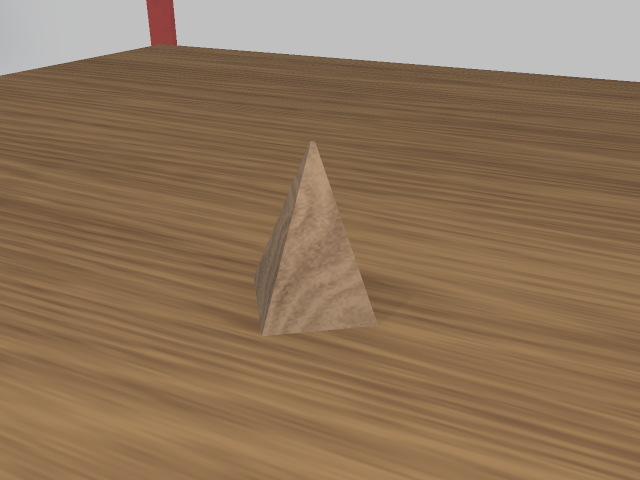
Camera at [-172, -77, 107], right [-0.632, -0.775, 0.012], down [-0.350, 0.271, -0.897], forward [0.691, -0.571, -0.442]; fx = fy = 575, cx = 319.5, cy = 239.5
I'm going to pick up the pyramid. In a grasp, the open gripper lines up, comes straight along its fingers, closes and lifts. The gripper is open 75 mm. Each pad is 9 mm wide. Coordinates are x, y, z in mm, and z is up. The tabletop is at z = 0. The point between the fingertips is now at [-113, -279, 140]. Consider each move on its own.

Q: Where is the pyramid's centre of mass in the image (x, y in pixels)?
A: [311, 262]

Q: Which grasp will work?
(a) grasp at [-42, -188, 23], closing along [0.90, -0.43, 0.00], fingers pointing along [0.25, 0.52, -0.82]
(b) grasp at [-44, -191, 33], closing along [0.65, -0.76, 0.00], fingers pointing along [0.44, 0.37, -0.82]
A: (a)

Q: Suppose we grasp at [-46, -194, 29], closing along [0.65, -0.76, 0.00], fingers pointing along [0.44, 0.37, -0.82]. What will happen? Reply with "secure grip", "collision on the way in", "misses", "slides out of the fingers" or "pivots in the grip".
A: slides out of the fingers

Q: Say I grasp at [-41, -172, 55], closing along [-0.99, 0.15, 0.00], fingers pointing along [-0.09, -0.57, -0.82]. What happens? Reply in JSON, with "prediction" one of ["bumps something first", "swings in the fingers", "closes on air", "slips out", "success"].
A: {"prediction": "closes on air"}

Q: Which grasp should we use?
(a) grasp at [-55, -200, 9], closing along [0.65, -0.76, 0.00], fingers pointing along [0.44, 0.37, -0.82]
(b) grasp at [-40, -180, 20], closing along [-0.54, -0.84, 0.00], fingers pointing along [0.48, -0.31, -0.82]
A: (b)

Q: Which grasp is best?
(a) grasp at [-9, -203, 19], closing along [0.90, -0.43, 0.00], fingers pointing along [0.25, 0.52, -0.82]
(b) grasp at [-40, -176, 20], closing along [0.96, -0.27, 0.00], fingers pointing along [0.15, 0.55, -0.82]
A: (b)

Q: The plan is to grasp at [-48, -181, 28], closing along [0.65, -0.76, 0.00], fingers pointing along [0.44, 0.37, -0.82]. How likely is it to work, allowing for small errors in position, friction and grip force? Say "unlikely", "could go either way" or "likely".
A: could go either way
